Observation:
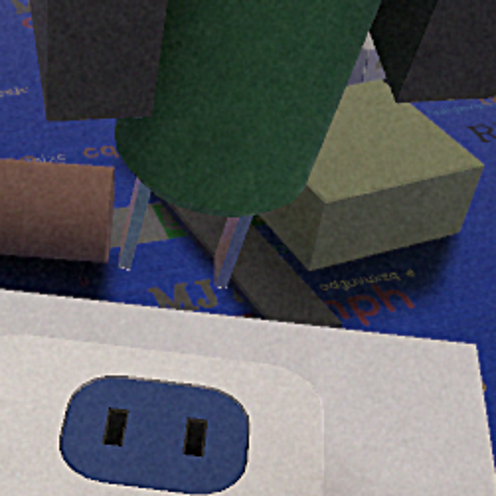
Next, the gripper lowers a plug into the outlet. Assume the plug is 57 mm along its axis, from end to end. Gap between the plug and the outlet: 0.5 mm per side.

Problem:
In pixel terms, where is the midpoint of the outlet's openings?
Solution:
(155, 431)
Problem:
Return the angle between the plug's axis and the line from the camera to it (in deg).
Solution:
54°
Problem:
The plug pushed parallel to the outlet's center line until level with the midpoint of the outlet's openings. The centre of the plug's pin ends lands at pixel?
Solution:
(154, 437)
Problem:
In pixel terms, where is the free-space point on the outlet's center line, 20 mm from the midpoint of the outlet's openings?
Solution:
(165, 336)
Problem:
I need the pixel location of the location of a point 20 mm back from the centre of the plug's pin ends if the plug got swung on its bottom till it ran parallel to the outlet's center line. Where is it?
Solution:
(187, 123)
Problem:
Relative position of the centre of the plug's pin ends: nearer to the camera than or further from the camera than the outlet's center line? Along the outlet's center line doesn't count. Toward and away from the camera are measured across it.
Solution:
Nearer
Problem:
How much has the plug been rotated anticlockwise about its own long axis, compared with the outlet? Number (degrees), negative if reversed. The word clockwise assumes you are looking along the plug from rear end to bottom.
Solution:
5
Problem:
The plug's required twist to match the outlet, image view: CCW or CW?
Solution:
CW
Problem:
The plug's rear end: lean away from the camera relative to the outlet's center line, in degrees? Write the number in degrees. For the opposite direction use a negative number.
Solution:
0
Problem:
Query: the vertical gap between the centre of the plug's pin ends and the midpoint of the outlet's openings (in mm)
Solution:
33 mm
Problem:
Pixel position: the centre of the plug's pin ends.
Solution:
(172, 264)
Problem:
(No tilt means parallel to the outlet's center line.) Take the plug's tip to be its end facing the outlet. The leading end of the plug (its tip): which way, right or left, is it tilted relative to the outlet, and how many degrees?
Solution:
Left, 9°
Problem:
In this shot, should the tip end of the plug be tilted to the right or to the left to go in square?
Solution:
It should be tilted to the right.
